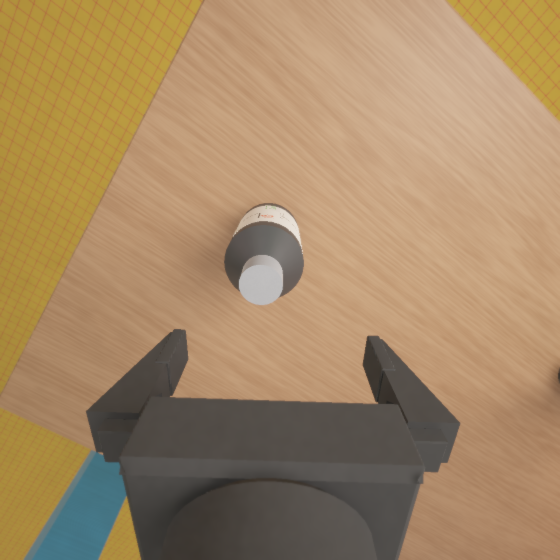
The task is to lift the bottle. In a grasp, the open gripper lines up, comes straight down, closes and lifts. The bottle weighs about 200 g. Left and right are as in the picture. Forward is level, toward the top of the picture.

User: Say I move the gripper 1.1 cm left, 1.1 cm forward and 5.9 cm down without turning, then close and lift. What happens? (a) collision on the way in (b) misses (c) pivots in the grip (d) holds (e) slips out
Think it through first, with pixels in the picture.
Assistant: Open fingertips: (192, 278) and (328, 283)
Their height above the table: 12.4 cm
Way in: clear.
The fingers overlap it by 0.5 cm from their tips.
Width at the pads: 2.7 cm
Once gripped, the pads press on it head-on.
Weight: about 200 g
Center of mass: (266, 249), 0.1 cm horizontally from the middle of where it's gripped
The pads can hold that.
Answer: d
